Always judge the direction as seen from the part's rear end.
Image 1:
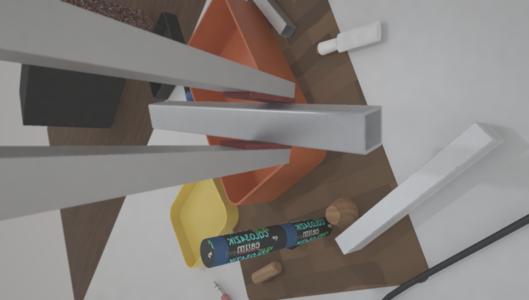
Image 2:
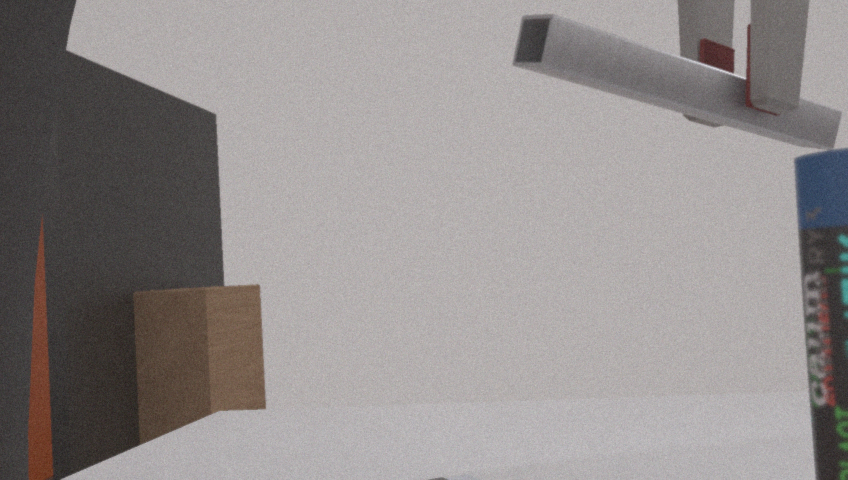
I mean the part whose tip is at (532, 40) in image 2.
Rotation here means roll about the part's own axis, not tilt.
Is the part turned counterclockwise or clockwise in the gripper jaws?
counterclockwise
